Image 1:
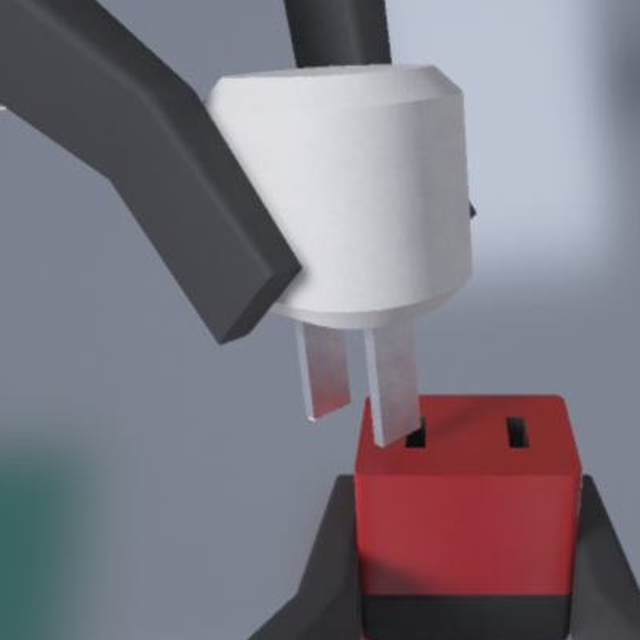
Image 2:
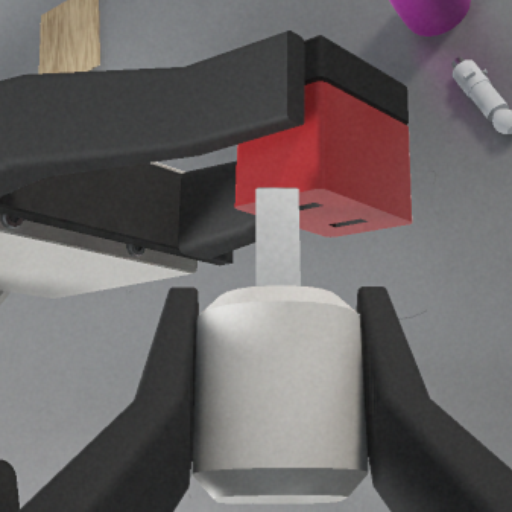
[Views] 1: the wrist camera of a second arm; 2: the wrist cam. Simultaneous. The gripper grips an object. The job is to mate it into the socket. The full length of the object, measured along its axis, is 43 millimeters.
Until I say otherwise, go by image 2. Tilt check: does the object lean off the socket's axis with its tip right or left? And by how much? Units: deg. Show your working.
Tip at [276, 204]
30 mm back along its center line: [278, 402]
If it were straight, that would be at [271, 404]
The difference has a component of 7.4 px right
At about 6.97 px/mm, that's 7.4 / 6.97 = 1.1 mm
Its rear end leans asin(1.1 / 30) = 2° that way, so its tip points left
Final answer: Left, 2°
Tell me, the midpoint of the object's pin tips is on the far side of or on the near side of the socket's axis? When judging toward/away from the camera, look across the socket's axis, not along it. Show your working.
Image 2: tip at [276, 204], socket at [325, 215]
Image 1: tip at [362, 424], socket at [466, 431]
Let g be the gap along the axis, d the offset away from image 2's camera, and s the offset to the right in image 2
s ≈ -8.1 mm
In image 2 it looks -1.7 mm out along the axis: 0.97 g + 0.26 d + 0.01 s = -1.7
In image 1 it looks -13.0 mm across the axis (right is positive): 0.8 d + 0.61 s = -13.0
Solving: g = 1.0 mm, d = -10.1 mm
Final answer: Near side
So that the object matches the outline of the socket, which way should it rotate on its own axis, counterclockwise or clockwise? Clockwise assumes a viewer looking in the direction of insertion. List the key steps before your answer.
Across its tip, its midline runs from [256, 204] to [296, 204]
Matched to the socket, that would run from [261, 209] to [291, 199]
So it's rolled about 42° clockwise
Final answer: Counterclockwise
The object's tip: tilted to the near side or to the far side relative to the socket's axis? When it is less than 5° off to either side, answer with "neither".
Far side
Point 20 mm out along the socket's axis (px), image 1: [468, 284]
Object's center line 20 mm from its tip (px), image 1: [346, 270]
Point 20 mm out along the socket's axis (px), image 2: [325, 336]
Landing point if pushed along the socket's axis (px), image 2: [276, 198]
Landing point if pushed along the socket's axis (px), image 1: [362, 431]
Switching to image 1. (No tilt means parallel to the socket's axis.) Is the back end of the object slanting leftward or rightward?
It slants leftward.
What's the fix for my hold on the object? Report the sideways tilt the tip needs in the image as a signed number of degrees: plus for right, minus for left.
-3°
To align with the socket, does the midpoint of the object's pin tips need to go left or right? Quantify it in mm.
Right, 13.0 mm
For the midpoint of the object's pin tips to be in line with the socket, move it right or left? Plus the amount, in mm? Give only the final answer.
Right, 13.0 mm
